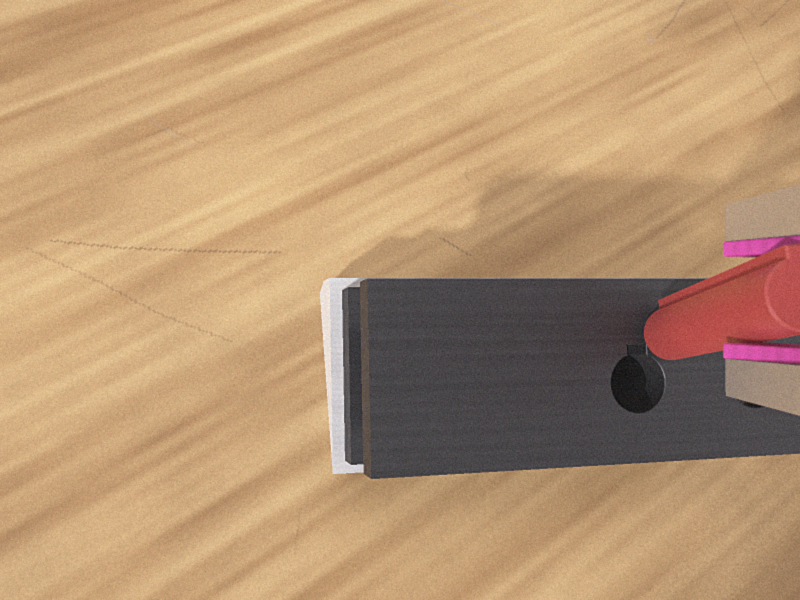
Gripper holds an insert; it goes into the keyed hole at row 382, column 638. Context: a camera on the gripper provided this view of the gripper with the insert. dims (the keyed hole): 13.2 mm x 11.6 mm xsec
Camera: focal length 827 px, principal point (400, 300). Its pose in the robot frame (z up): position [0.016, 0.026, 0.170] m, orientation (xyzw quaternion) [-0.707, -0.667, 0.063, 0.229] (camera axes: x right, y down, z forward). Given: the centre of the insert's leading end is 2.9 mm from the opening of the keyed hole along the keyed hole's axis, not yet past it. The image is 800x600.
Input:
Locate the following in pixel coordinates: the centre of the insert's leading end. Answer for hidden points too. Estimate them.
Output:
(669, 334)

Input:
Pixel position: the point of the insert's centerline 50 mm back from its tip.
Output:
(796, 296)

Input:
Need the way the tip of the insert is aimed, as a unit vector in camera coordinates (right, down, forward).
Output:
[-0.01, 0.14, 0.99]

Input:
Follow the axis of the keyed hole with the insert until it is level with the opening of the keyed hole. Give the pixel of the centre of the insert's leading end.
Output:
(661, 334)

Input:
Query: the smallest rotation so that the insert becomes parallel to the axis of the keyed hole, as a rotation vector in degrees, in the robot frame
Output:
[-12, 5, 5]

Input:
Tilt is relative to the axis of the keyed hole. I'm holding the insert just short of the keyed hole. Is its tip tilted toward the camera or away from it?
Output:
Away from the camera.

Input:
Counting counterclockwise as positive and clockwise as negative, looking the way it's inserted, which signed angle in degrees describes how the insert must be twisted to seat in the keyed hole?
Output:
-4°

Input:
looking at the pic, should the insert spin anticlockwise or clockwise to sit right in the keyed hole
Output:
clockwise

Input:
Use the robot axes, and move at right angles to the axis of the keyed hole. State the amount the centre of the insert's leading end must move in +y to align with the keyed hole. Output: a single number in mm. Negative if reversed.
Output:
-5.4

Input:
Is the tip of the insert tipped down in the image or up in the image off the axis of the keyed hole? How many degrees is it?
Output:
Down, 4°

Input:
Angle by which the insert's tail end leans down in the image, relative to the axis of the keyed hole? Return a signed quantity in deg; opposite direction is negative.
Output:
-4

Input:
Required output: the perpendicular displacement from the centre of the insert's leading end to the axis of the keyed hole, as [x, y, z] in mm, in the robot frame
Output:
[8.7, -5.4, -3.2]

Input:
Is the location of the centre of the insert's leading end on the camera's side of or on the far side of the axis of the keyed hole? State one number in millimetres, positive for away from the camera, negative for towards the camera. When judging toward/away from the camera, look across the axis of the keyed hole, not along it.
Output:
+5.2
